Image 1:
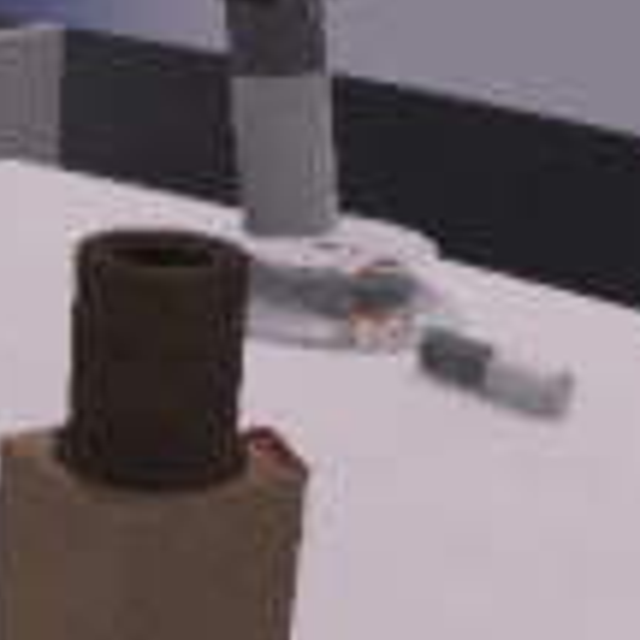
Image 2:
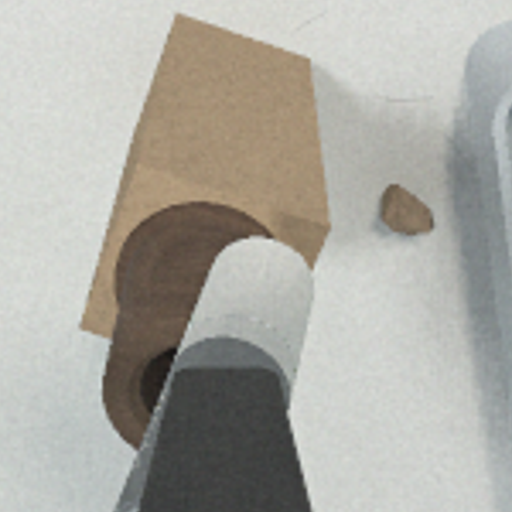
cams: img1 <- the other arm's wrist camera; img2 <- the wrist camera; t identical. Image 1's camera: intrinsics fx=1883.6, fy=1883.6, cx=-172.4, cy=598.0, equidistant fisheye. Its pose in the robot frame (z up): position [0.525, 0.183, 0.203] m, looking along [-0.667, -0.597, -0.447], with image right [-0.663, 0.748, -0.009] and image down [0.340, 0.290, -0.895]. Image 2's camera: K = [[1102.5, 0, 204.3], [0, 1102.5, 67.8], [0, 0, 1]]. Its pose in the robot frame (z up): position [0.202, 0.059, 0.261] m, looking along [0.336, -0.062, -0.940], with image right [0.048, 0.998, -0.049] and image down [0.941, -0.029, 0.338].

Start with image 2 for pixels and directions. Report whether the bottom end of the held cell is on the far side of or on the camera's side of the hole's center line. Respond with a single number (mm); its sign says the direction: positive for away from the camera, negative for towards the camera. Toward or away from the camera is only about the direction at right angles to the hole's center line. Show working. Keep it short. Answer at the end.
Image 2: tip at (262, 283), hole at (190, 396)
Image 1: tip at (291, 231), hole at (162, 249)
Let g be the gap along the axis, d the offset away from image 2's camera, and s the offset to the right in image 2
s ≈ 9.2 mm
In image 2 it looks -15.6 mm out along the axis: 0.59 g + 0.8 d - 0.04 s = -15.6
In image 1 it looks 4.0 mm out along the axis: 0.96 g - 0.22 d - 0.16 s = 4.0
Solving: g = 1.1 mm, d = -19.9 mm
Final answer: -19.9
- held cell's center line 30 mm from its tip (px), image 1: (275, 32)
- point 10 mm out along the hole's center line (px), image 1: (166, 183)
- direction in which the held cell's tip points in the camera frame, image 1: [0.12, 0.93, 0.34]
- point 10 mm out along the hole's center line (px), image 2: (185, 442)
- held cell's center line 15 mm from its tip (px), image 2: (243, 345)
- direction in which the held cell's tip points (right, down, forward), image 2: [0.21, -0.33, 0.92]
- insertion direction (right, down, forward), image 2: [0.05, -0.34, 0.94]
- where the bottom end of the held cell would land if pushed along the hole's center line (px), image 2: (262, 278)
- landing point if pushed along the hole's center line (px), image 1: (290, 239)

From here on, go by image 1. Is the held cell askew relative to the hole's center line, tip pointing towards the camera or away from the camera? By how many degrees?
towards, 5°

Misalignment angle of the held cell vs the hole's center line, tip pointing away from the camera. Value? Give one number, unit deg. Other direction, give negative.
-5

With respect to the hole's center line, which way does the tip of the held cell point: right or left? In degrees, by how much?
right, 8°

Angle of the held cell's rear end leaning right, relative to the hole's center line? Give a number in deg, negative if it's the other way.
-8
